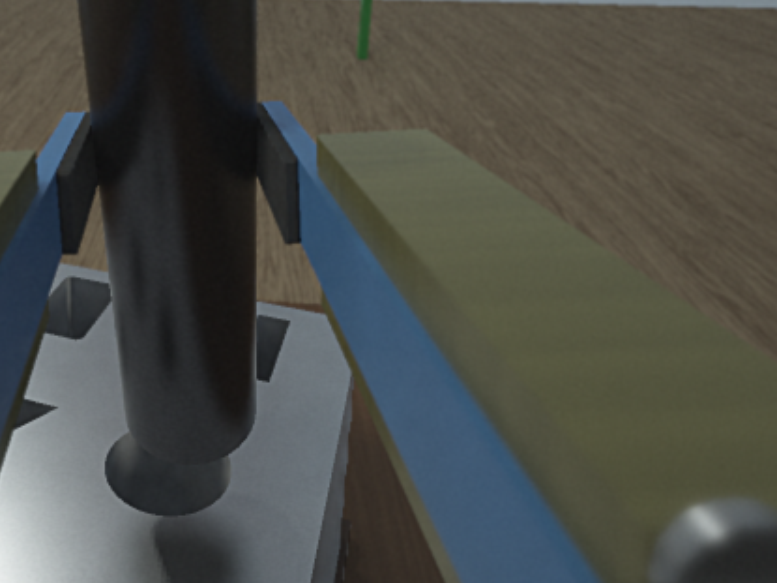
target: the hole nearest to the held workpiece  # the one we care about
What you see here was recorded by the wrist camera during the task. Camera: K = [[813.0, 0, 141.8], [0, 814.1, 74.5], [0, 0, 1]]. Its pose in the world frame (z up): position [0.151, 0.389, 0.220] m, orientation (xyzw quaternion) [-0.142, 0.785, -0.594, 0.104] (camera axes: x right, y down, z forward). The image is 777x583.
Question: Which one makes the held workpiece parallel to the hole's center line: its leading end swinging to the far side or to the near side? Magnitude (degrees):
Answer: near side, 14°
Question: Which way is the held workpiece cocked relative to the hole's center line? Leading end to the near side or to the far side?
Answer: far side
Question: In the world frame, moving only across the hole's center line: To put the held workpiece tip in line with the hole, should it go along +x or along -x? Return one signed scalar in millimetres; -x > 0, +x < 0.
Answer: -6
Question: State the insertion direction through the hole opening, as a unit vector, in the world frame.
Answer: [0.00, 0.00, -1.00]
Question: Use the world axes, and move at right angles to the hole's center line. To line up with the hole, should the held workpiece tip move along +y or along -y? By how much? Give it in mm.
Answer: -y, 2 mm
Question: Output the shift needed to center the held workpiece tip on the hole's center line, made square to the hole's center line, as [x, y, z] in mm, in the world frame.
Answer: [5.6, -2.3, 0.0]
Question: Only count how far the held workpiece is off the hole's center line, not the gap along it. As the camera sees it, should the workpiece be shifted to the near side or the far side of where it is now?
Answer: the far side
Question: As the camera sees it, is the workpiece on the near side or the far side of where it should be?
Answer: the near side
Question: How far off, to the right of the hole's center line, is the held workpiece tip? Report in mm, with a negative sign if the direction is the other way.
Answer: 5
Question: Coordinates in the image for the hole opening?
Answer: x=167, y=466
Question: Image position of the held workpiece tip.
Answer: x=189, y=405
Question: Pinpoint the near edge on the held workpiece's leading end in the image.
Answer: x=190, y=464
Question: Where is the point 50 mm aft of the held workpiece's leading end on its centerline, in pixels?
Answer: x=179, y=228
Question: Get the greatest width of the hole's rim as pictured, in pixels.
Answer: 127 px
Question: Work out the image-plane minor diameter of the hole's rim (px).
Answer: 93 px
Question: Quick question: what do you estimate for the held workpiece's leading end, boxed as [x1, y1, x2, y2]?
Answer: [124, 353, 256, 464]
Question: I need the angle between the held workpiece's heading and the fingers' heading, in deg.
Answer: 69°
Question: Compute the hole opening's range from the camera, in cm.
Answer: 21.0 cm
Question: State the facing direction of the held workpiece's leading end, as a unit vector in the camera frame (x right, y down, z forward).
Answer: [0.07, 0.87, 0.48]
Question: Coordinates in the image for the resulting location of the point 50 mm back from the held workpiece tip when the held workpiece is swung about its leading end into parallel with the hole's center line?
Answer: x=194, y=196
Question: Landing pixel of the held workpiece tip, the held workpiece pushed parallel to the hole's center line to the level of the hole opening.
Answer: x=188, y=479
